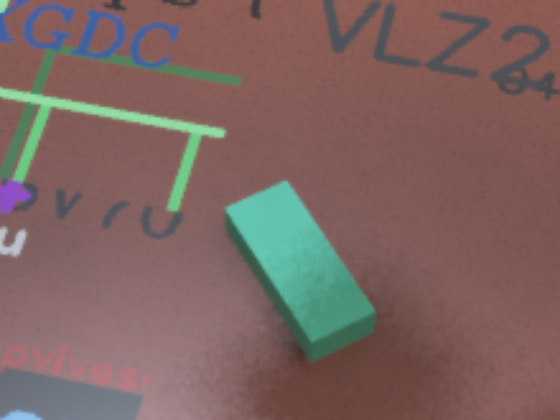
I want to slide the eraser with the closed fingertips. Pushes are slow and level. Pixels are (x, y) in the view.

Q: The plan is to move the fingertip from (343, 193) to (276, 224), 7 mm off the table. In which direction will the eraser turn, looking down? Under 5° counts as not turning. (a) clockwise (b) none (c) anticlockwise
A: c
